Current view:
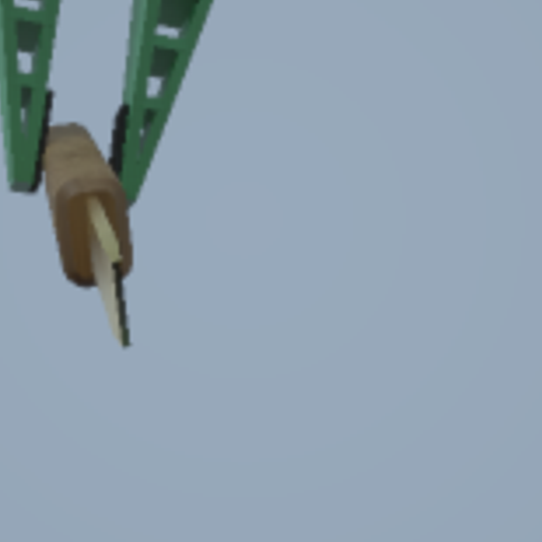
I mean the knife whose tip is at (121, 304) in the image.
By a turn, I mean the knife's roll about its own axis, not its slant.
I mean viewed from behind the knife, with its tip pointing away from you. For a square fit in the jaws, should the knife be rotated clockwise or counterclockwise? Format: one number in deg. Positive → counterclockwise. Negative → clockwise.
+17
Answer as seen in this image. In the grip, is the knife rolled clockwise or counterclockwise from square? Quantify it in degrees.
Counterclockwise, 17 degrees
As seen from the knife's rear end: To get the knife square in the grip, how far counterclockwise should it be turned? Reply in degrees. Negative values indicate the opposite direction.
+17
